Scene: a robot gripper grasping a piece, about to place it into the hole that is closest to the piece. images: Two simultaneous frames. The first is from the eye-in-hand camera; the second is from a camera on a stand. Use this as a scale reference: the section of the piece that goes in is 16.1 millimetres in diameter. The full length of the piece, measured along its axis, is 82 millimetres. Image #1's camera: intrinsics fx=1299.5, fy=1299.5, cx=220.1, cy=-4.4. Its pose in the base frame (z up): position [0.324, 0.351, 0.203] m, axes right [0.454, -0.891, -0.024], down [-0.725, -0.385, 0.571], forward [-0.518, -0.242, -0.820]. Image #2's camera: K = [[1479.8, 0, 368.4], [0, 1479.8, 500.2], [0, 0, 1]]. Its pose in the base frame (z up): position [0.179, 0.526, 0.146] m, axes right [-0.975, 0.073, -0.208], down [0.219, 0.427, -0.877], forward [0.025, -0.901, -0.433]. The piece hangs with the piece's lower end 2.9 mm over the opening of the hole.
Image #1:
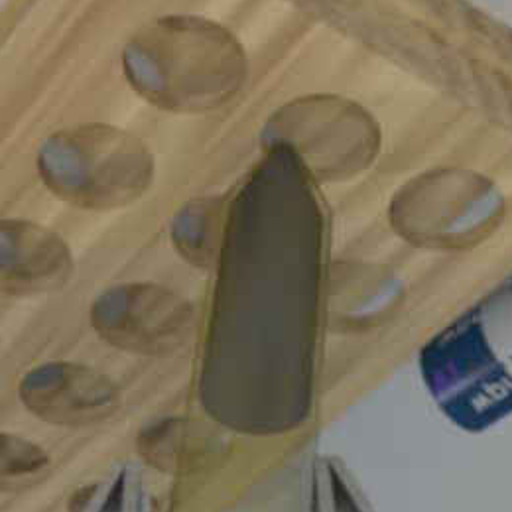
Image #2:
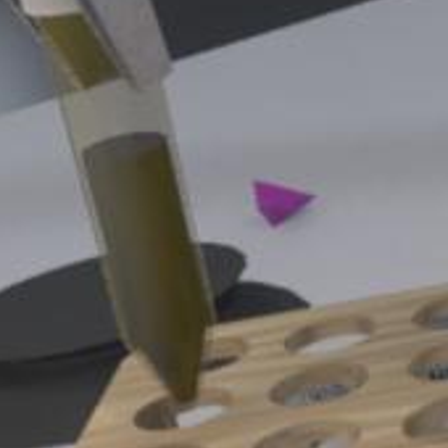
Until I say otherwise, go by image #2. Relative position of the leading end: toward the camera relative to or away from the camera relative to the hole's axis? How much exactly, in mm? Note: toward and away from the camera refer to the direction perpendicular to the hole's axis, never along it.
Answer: 6 mm toward
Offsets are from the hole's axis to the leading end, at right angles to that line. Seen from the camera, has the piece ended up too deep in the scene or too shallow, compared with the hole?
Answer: Too shallow
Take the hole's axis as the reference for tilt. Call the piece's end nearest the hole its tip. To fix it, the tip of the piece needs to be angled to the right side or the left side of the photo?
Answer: It needs to be angled to the right side.
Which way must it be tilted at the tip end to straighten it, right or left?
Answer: right
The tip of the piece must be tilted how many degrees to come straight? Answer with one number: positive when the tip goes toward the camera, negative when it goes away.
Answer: +5°
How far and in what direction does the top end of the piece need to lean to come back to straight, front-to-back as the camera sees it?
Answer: 5° away from the camera
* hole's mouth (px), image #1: (320, 140)
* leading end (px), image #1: (283, 148)
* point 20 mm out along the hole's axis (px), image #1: (326, 236)
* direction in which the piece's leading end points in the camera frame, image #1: [0.12, -0.57, 0.81]
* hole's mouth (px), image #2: (182, 408)
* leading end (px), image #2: (187, 402)
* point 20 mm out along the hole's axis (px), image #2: (152, 302)
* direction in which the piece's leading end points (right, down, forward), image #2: [0.16, 0.85, 0.50]
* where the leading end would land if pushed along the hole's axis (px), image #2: (191, 417)
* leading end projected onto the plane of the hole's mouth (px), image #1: (283, 135)
